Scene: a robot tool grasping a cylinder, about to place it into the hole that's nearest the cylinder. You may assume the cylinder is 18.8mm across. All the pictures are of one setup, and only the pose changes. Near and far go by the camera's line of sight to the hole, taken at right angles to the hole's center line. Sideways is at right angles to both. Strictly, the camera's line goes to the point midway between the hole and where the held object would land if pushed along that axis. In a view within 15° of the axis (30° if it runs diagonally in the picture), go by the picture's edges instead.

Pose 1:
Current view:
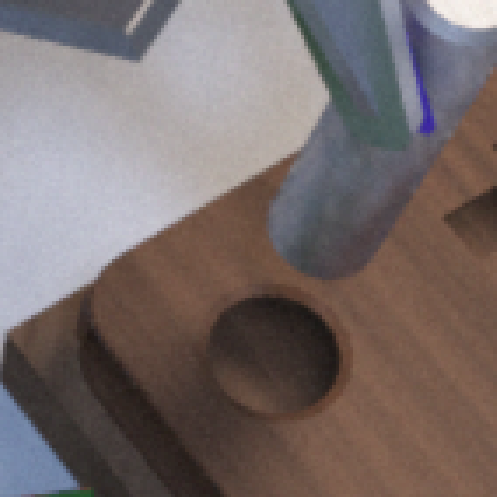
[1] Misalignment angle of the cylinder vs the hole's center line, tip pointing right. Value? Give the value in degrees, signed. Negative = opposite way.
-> -7
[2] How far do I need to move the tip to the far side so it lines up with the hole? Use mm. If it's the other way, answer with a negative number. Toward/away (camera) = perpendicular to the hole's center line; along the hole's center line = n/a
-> -9.6

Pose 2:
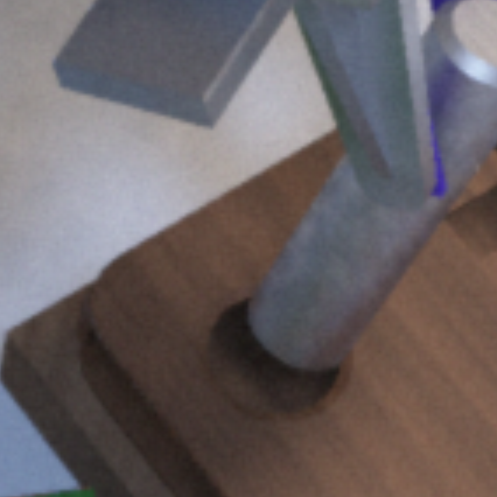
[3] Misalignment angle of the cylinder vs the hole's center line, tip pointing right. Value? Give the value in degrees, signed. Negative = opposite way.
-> -11
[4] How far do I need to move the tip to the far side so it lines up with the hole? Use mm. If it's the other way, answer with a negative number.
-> -3.2

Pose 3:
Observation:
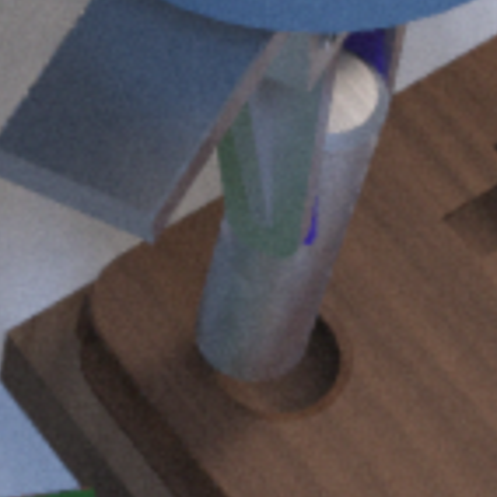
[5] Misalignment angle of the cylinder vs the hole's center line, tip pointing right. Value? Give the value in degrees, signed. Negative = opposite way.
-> 0
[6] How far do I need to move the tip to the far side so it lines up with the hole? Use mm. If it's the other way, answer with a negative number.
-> 4.7

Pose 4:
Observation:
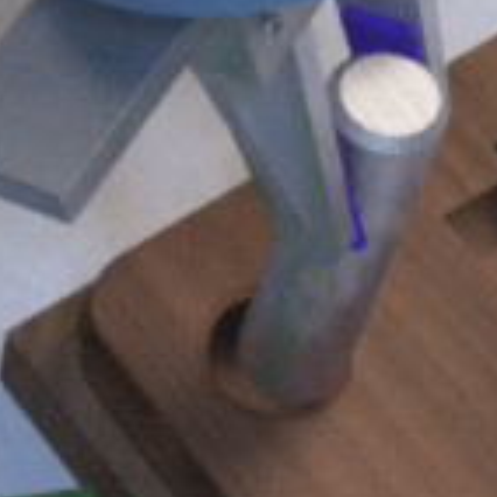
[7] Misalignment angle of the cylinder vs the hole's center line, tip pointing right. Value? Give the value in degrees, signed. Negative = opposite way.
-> -1
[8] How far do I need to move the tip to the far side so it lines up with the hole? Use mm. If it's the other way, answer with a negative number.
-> 1.9

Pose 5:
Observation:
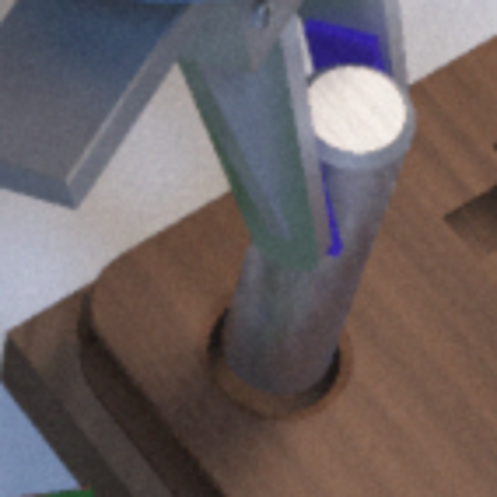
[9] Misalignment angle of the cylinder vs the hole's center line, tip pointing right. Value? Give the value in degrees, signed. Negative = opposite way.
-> 0
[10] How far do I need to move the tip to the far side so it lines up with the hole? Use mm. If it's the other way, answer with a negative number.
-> 0.0

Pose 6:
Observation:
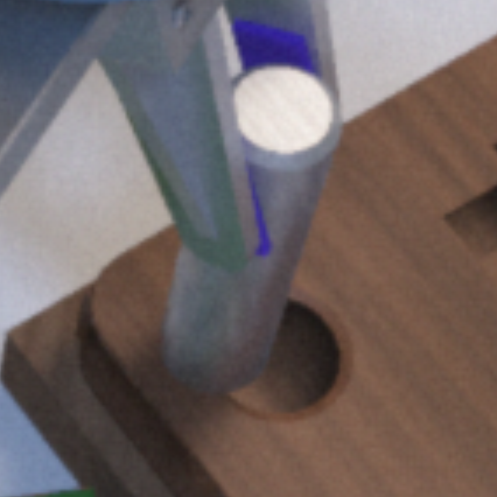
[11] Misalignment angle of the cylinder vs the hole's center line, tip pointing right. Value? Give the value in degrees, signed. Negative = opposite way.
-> 0

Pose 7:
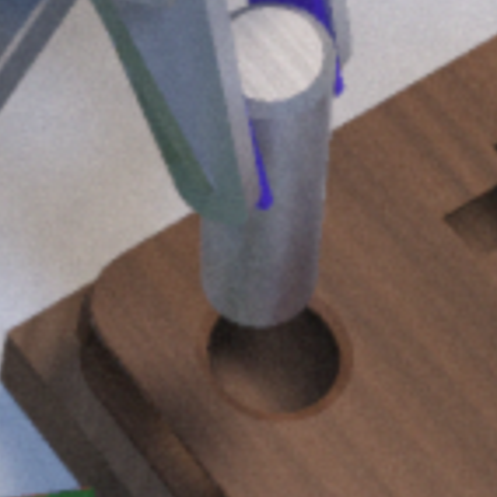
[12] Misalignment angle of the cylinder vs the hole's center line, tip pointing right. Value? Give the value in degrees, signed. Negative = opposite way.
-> 6
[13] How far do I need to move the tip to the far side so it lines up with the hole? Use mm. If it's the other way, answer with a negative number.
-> 3.9

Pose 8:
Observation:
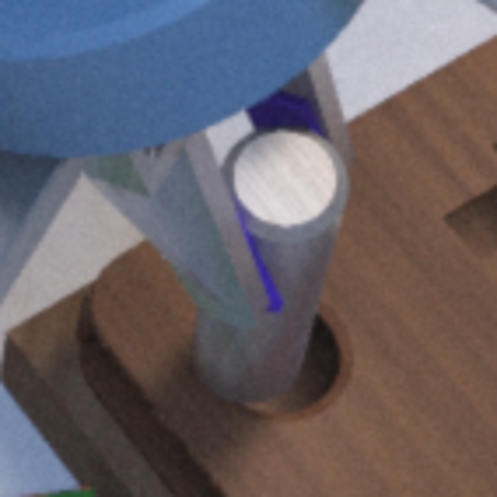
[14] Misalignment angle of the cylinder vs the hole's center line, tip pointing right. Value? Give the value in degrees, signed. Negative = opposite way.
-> 2
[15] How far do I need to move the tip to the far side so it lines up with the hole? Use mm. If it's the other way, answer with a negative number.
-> 4.3
